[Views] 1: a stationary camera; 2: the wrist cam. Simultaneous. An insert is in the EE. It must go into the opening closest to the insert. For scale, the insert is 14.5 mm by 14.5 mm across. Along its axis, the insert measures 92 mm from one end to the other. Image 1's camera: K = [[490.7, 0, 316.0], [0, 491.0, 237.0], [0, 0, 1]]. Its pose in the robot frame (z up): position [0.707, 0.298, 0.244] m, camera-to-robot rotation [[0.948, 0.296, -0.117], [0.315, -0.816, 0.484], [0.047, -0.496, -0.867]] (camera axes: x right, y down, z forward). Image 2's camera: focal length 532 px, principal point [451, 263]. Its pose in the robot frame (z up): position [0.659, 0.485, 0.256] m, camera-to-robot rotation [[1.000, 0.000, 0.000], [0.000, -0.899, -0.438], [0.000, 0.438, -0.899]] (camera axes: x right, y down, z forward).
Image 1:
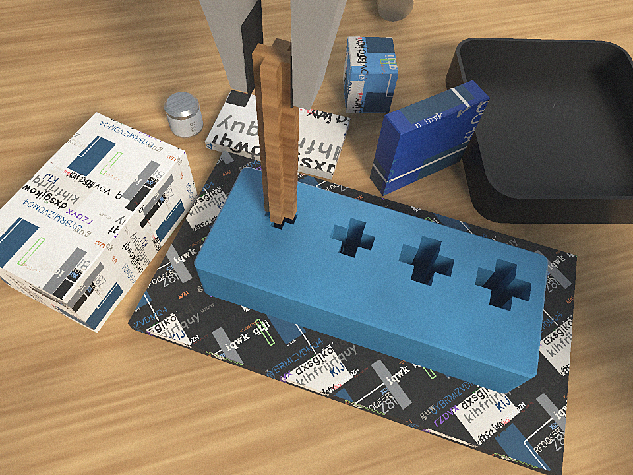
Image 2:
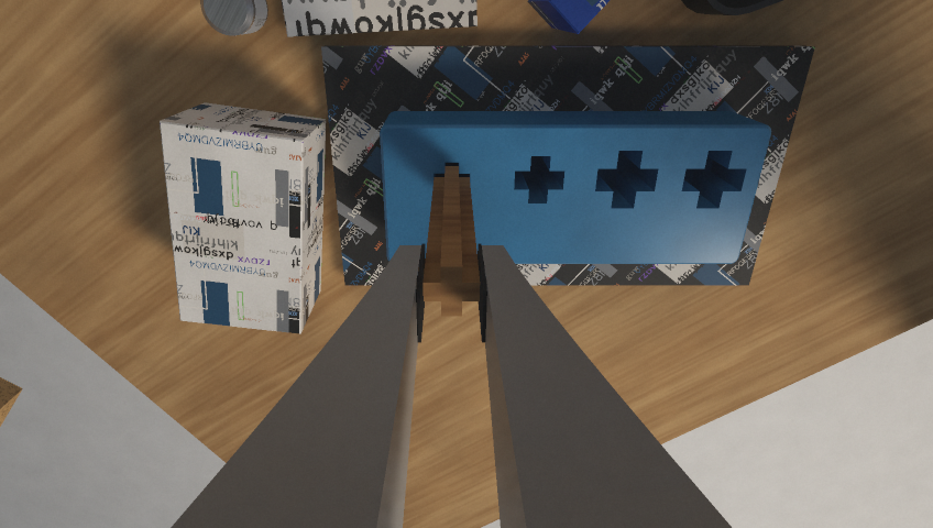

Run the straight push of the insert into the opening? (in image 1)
Yes. It's lined up and straight, so slide it straight in.
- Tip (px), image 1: [280, 210]
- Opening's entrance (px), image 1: [281, 215]
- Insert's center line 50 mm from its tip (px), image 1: [278, 142]
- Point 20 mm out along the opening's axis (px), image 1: [280, 191]
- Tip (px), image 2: [451, 183]
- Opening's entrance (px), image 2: [451, 180]
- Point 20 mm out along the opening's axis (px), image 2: [451, 195]
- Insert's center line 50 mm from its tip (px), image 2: [451, 229]
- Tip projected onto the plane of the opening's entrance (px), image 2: [451, 180]
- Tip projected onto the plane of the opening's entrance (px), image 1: [281, 215]
